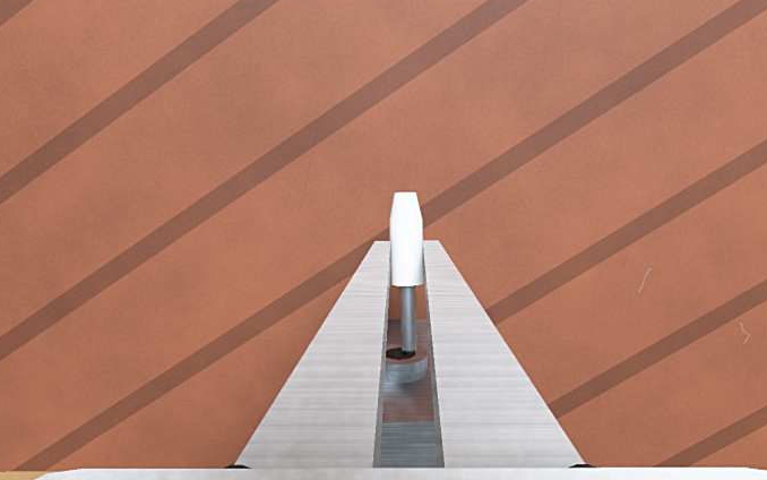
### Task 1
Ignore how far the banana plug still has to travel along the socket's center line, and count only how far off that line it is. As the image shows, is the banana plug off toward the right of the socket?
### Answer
Yes

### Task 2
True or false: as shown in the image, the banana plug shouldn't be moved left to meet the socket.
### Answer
False

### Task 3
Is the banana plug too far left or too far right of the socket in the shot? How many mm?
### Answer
Right, 3 mm

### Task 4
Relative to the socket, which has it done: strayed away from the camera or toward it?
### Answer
toward

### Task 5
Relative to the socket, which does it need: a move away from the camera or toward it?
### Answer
away

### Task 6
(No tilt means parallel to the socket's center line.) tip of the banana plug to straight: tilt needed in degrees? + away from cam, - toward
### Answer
+8°

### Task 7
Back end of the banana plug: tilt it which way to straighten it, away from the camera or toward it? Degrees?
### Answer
Toward the camera, 8°
